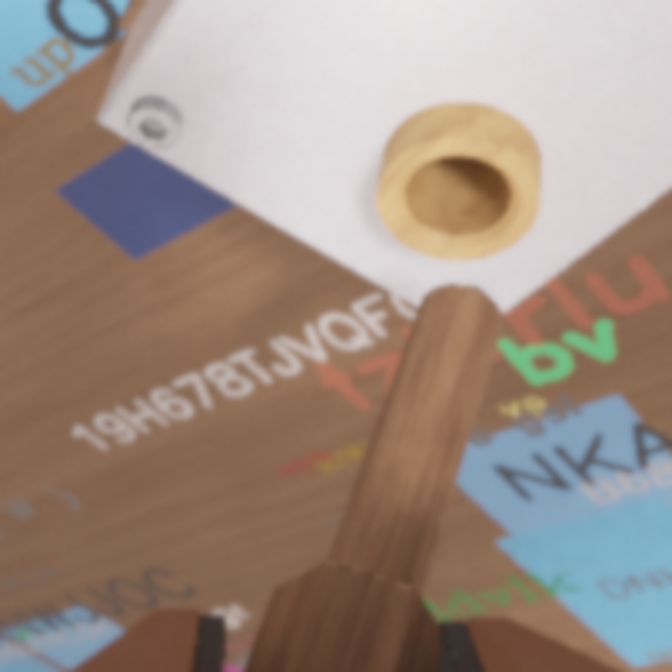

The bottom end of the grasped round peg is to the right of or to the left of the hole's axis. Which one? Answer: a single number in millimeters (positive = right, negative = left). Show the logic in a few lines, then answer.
Leading end at (463, 306), hole at (457, 203)
Gap along the axis ≈ 12.5 mm
Pushed straight in, it lands at (470, 226)
Its miss has a component of 15.0 px right
Scale that way ≈ 8.92 px/mm
Offset = 15.0 / 8.92 = 1.7 mm
Answer: 1.7
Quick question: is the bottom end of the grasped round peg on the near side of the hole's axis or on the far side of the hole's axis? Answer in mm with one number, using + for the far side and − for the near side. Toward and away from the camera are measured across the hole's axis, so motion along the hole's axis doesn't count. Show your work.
Leading end at (463, 306), hole at (457, 203)
Gap along the axis ≈ 12.5 mm
Pushed straight in, it lands at (470, 226)
Its miss has a component of 22.2 px to the far side
Scale that way ≈ 6.61 px/mm
Offset = 22.2 / 6.61 = 3.4 mm
Answer: 3.4
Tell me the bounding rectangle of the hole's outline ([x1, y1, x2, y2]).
[403, 161, 511, 242]
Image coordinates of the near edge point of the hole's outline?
(460, 161)
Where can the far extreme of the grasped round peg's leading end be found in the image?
(461, 327)
